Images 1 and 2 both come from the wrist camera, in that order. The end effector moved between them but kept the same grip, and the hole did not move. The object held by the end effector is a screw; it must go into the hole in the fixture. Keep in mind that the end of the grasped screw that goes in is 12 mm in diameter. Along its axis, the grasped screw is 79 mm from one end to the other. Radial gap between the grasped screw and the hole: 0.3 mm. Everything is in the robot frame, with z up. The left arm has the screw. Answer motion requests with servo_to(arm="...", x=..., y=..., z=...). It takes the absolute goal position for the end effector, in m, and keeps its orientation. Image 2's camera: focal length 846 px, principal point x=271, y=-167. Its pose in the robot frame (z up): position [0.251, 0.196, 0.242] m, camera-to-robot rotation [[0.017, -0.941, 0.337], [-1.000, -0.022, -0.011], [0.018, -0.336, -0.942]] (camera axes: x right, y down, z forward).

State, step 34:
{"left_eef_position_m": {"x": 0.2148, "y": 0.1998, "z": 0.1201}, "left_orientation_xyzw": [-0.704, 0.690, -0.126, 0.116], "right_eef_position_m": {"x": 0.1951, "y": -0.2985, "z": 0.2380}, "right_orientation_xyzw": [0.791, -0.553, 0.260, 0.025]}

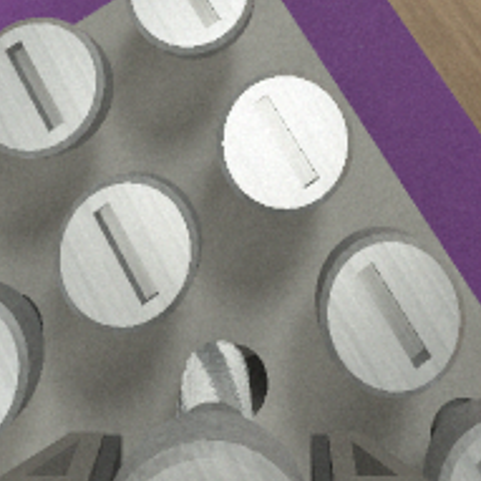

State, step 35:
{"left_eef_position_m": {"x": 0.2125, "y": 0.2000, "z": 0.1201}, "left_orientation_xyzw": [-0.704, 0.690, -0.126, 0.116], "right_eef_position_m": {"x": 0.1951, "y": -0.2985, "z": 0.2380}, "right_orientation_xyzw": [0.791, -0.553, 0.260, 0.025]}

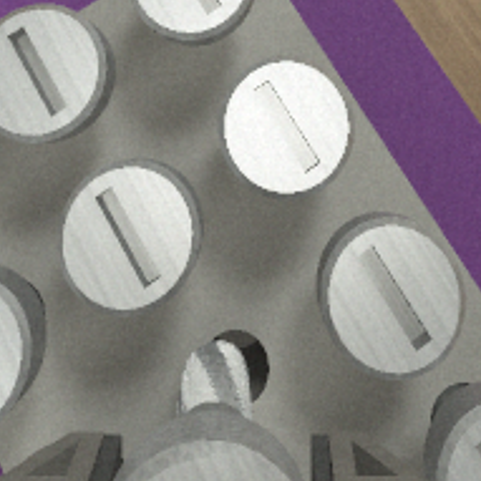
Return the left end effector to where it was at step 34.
servo_to(arm="left", x=0.2148, y=0.1998, z=0.1201)
